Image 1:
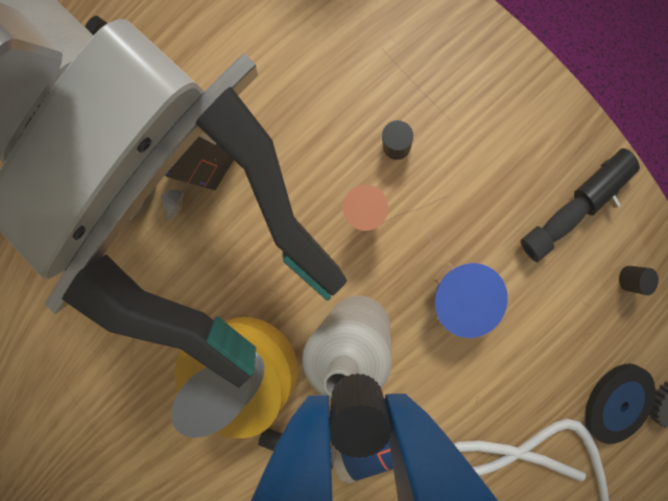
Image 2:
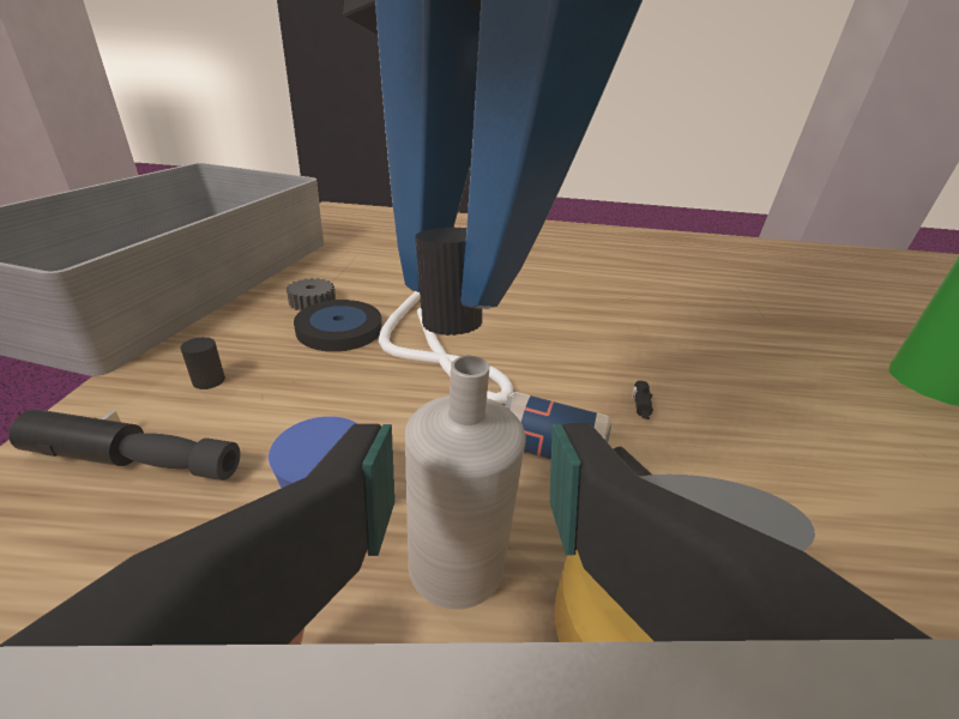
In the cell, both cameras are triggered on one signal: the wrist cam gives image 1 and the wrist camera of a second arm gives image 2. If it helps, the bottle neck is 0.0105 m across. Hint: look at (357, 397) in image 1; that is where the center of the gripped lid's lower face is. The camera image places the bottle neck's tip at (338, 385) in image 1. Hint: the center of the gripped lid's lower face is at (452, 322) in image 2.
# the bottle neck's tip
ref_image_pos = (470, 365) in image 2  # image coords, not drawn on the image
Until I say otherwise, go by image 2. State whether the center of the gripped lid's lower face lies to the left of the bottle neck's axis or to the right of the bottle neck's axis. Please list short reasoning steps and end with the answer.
Leading end at (452, 322), bottle neck at (470, 365)
Gap along the axis ≈ 10.2 mm
Pushed straight on, it lands at (451, 355)
Its miss has a component of 19.6 px to the left
Scale that way ≈ 3.71 px/mm
Offset = 19.6 / 3.71 = 5.3 mm
Answer: left
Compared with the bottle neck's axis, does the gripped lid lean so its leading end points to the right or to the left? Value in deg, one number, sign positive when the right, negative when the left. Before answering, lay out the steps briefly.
Leading end at (452, 322)
20 mm back along its center line: (448, 246)
If it were straight, that would be at (455, 248)
The difference has a component of 7.1 px to the left
At about 4.18 px/mm, that's 7.1 / 4.18 = 1.7 mm
Its tail end leans asin(1.7 / 20) = 5° that way, so its leading end points to the right
Answer: 5
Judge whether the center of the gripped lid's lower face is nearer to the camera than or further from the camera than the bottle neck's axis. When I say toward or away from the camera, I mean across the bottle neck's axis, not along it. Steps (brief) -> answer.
Image 2: leading end at (452, 322), bottle neck at (470, 365)
Image 1: leading end at (357, 397), bottle neck at (338, 385)
Let g be the gap along the axis, d the offset away from image 2's camera, and s the offset to the right in image 2
s ≈ -5.3 mm
In image 2 it looks 11.0 mm out along the axis: 0.83 g + 0.55 d + 0.01 s = 11.0
In image 1 it looks 6.6 mm across the axis (right is positive): 0.89 d - 0.46 s = 6.6
Solving: g = 10.2 mm, d = 4.7 mm
Answer: further
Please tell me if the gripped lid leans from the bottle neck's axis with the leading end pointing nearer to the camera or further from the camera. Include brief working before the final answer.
Leading end at (452, 322)
20 mm back along its center line: (448, 246)
If it were straight, that would be at (455, 248)
The difference has a component of 2.2 px further from the camera
At about 1.43 px/mm, that's 2.2 / 1.43 = 1.5 mm
Its tail end leans asin(1.5 / 20) = 4° that way, so its leading end points nearer to the camera
Answer: nearer
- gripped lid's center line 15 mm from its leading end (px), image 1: (358, 418)
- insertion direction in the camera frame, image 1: [0.14, -0.03, 0.99]
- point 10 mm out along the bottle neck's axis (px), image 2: (472, 333)
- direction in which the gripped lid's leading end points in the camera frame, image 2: [0.02, 0.88, 0.48]
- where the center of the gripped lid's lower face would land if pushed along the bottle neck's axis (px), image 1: (359, 384)
